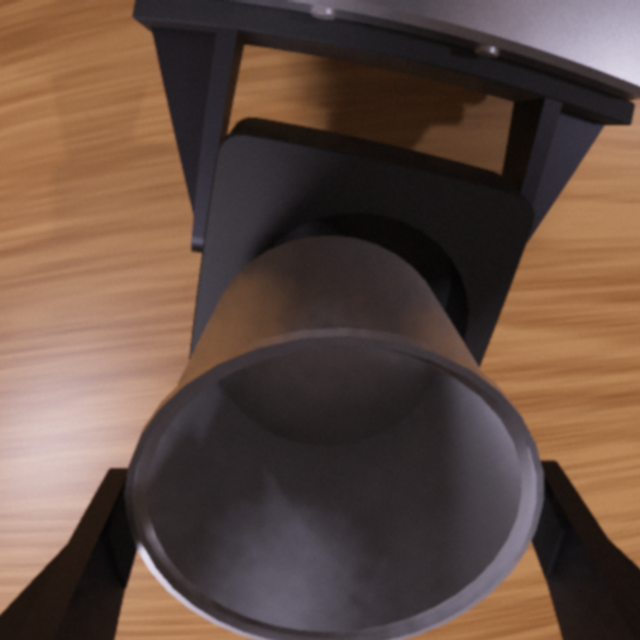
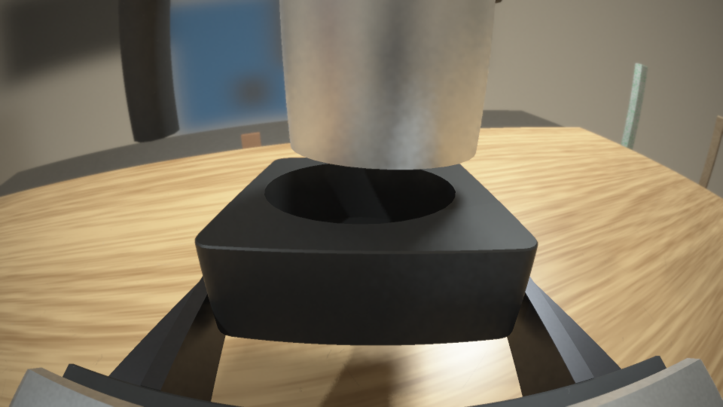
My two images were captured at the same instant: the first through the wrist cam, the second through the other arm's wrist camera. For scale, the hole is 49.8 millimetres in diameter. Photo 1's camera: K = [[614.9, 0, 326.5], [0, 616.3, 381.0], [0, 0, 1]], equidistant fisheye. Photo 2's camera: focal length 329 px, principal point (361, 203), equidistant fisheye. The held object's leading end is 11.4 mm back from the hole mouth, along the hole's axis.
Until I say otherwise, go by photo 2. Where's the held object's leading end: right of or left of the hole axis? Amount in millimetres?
Right, 6 mm
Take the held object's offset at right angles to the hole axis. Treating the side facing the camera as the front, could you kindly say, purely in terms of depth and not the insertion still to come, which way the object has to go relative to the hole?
Toward the front
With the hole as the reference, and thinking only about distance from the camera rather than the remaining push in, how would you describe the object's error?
Further from the camera than the target
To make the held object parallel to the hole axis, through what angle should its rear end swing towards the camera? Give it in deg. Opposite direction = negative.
-3
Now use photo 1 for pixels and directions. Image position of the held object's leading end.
(327, 350)
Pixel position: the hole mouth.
(354, 323)
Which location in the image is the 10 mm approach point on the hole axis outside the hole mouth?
(357, 347)
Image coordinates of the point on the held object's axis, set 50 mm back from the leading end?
(336, 528)
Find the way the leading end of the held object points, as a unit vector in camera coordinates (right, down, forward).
[-0.02, -0.50, 0.86]
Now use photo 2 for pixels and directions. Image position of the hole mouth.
(360, 184)
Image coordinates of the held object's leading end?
(383, 141)
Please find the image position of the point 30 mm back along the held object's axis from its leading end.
(386, 23)
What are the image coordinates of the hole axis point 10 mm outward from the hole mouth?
(360, 147)
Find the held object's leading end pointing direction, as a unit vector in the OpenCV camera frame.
[-0.01, 0.91, 0.40]
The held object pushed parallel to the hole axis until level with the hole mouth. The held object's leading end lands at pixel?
(382, 183)
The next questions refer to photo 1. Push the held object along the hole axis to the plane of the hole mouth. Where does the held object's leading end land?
(326, 323)
